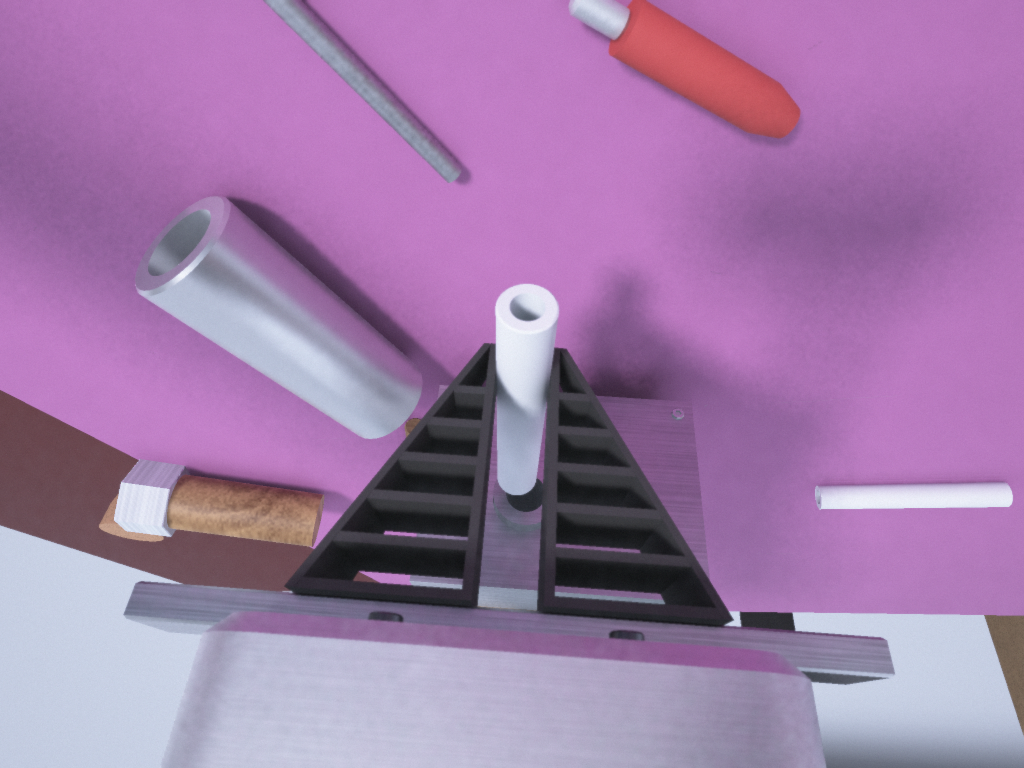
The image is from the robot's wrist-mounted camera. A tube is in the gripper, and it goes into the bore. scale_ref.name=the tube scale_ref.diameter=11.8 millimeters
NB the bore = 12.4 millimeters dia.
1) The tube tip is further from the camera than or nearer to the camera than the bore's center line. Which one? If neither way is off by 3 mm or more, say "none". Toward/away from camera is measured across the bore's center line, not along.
none
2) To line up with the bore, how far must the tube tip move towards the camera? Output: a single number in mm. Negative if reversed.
1.4
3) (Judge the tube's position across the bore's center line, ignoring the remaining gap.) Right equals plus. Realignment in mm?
3.2 mm
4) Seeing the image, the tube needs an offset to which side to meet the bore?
The right
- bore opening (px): (525, 492)
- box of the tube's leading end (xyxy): [497, 458, 536, 495]
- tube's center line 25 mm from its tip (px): (519, 440)
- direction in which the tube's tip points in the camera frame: [-0.02, 0.52, 0.85]
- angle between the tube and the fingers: 90°
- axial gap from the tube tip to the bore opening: 9.1 mm
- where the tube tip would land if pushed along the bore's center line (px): (516, 487)
